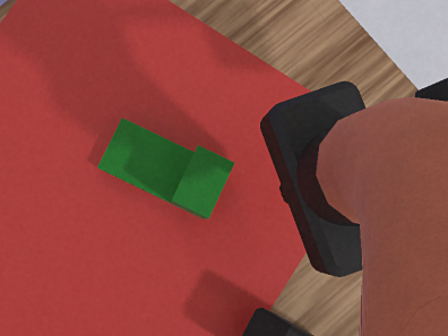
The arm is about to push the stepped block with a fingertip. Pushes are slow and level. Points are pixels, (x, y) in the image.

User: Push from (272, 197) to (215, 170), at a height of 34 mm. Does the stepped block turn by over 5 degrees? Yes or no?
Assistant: Yes
